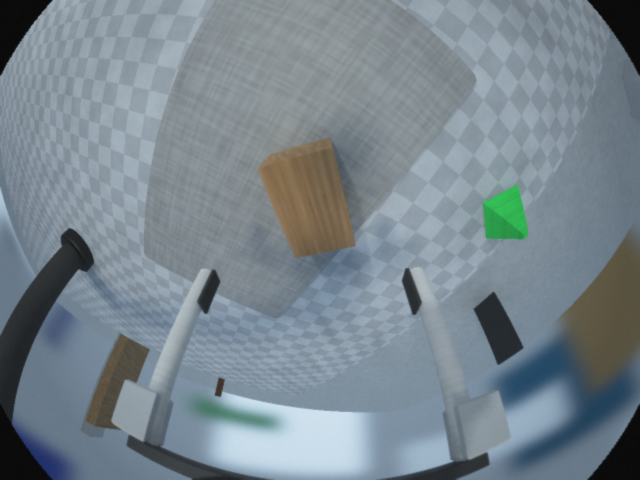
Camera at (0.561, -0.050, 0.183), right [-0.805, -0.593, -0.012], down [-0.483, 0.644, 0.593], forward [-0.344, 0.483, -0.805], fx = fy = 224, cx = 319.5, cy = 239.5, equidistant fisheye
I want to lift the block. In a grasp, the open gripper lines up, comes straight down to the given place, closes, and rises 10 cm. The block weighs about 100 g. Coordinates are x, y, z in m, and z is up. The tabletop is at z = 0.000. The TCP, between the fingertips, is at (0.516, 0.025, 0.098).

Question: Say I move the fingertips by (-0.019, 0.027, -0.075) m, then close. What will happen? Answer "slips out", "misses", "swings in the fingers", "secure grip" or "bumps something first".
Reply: slips out

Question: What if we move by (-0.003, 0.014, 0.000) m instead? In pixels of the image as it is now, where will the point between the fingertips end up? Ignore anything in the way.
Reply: (299, 292)

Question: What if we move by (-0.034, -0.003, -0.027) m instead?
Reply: (352, 267)
